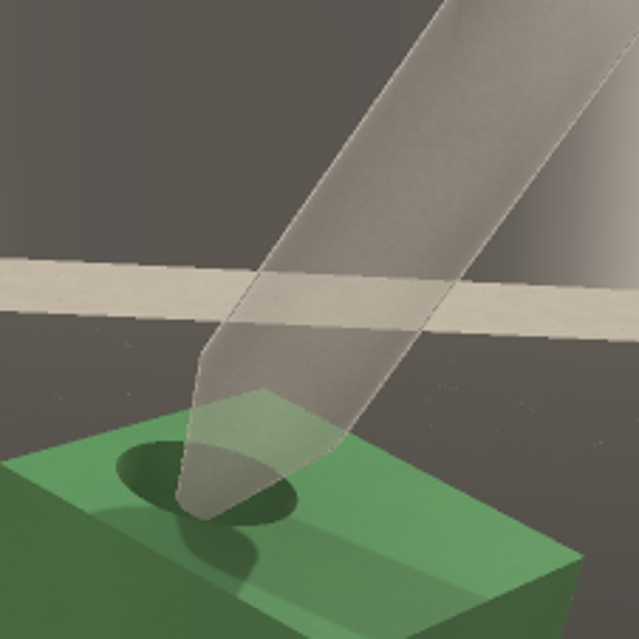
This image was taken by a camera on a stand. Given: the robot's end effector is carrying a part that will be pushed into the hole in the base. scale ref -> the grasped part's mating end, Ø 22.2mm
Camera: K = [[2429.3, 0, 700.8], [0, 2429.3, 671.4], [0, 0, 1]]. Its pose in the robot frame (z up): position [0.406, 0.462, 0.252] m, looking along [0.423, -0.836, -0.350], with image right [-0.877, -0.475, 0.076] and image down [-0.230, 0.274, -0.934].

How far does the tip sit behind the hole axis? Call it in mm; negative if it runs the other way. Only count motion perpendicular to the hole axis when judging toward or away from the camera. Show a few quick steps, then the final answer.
Tip at (193, 506), hole at (207, 482)
Gap along the axis ≈ 1.1 mm
Pushed straight in, it lands at (192, 513)
Its miss has a component of 34.0 px toward the viewer
Scale that way ≈ 3.01 px/mm
Offset = 34.0 / 3.01 = 11.3 mm
Answer: -11.3
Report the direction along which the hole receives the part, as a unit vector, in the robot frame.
[0.24, 0.00, -0.97]
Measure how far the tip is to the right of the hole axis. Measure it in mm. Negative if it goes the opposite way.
-1.2
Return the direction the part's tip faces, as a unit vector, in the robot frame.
[0.51, 0.19, -0.84]
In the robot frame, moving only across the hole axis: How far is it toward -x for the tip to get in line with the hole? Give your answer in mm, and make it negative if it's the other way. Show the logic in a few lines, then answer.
Move to the right ≈ 1.2 mm, along [-0.80, -0.57, -0.19]
Move away from the viewer ≈ 11.3 mm, along [0.56, -0.82, 0.14]
x: 1.2 × -0.8 + 11.3 × 0.56 = 5.4 mm
Answer: -5.4
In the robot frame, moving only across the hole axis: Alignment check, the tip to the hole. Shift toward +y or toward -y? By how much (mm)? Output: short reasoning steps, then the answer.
Move to the right ≈ 1.2 mm, along [-0.80, -0.57, -0.19]
Move away from the viewer ≈ 11.3 mm, along [0.56, -0.82, 0.14]
y: 1.2 × -0.57 + 11.3 × -0.82 = -10.0 mm
Answer: -y, 10.0 mm
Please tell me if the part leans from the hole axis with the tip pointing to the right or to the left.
left
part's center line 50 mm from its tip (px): (393, 226)
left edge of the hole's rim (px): (116, 461)
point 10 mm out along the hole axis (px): (221, 420)
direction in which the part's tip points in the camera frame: [-0.60, 0.72, 0.35]
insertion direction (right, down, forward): [-0.28, 0.85, 0.44]
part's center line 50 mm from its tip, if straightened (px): (266, 169)
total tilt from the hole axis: 21 deg
